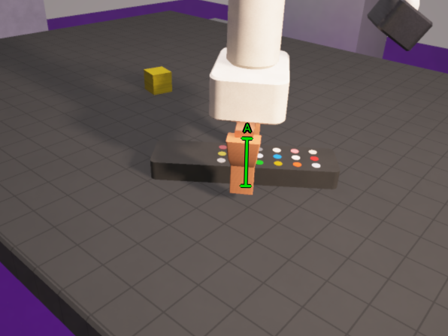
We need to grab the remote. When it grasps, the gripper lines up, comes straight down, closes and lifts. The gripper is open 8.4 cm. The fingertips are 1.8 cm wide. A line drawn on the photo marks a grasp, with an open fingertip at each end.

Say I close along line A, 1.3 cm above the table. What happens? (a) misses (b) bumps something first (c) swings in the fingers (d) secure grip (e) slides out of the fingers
d
